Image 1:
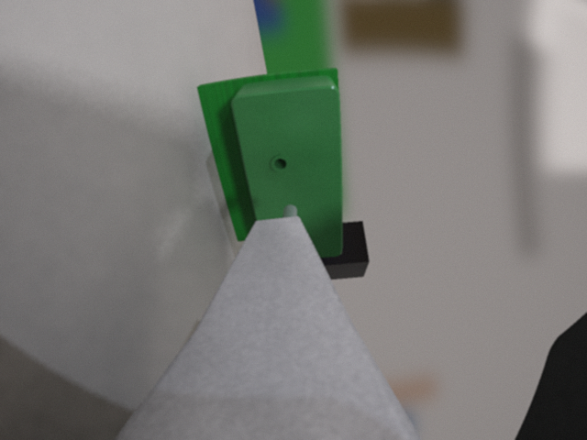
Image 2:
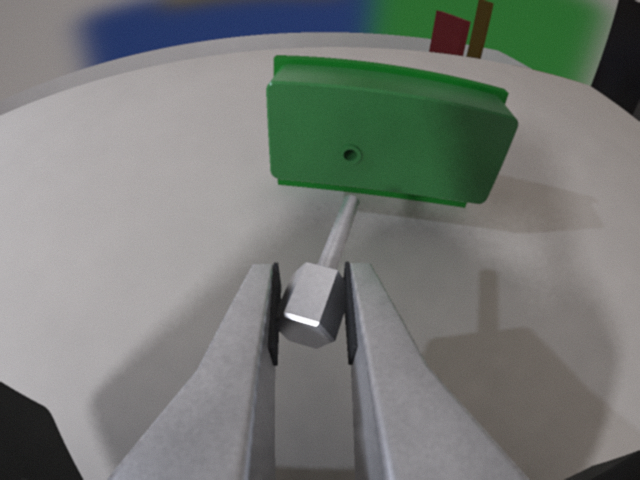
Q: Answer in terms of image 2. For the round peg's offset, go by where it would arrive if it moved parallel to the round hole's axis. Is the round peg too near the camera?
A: Yes
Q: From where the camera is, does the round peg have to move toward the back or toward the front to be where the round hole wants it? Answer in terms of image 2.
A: back
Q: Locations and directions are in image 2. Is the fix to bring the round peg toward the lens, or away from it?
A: Away from the lens, 3.7 mm.
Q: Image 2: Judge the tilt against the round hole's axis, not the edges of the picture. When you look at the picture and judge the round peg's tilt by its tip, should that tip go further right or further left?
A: The tip should go further left.
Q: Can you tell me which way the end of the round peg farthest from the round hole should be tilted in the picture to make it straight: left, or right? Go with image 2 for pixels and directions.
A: Right
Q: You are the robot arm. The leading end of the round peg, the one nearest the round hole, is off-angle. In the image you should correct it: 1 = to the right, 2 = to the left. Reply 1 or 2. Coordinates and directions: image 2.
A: 2
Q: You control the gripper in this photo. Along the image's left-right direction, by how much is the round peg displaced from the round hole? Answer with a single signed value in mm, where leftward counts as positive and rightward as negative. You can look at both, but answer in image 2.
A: -1.5 mm
